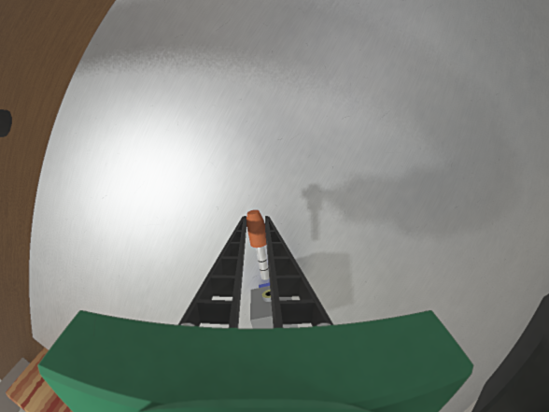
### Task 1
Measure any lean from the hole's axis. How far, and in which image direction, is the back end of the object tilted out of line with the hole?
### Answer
2.4° to the right
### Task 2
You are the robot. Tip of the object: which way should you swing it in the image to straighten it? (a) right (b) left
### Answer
a
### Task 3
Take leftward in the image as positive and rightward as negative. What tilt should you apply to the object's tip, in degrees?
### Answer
-2.4°
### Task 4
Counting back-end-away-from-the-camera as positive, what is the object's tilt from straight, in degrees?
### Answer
-7.6 degrees
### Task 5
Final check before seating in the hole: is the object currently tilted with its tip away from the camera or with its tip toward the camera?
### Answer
It is tilted with its tip 7.6° away from the camera.
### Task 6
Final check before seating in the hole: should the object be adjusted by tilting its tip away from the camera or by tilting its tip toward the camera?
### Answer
It should be adjusted by tilting its tip 7.6° toward the camera.
